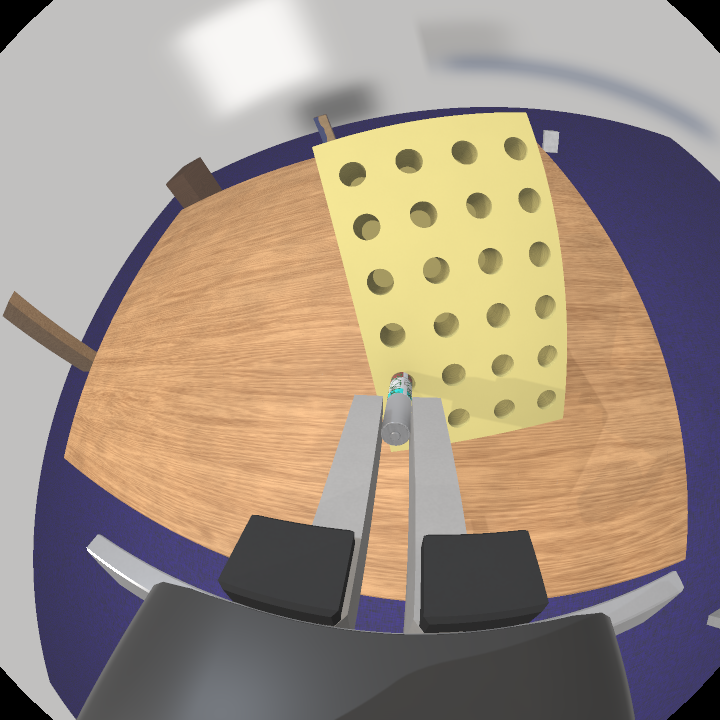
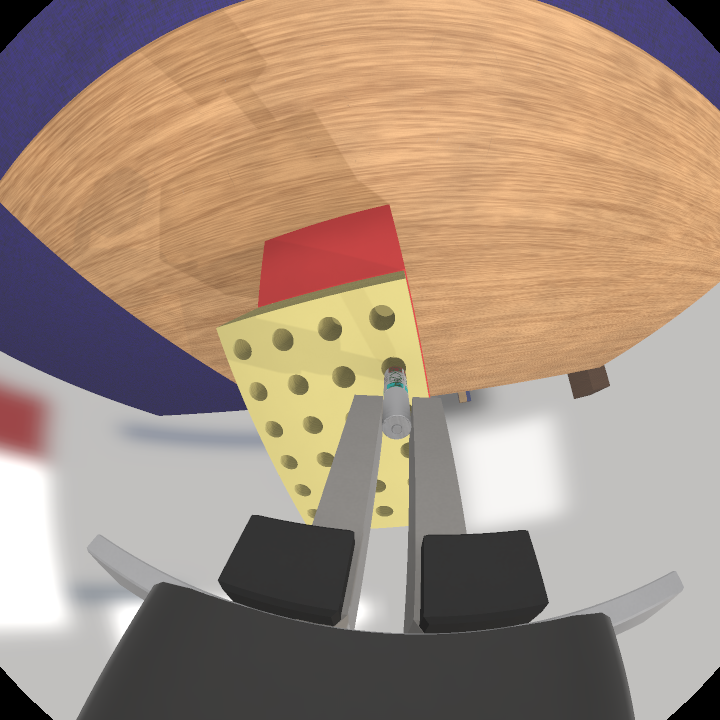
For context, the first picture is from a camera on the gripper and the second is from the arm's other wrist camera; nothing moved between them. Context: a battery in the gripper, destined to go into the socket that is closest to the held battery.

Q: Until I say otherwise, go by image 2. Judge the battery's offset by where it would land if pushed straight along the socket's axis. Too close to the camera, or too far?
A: Too far.
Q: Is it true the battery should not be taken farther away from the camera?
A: Yes
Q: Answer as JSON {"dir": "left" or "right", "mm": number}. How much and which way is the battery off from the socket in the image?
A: {"dir": "right", "mm": 1.0}
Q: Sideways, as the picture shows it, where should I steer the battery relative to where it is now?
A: Further left
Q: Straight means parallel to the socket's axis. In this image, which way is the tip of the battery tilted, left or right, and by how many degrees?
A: Left, 2 degrees
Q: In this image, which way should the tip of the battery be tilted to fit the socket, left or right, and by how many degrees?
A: Right, 2 degrees
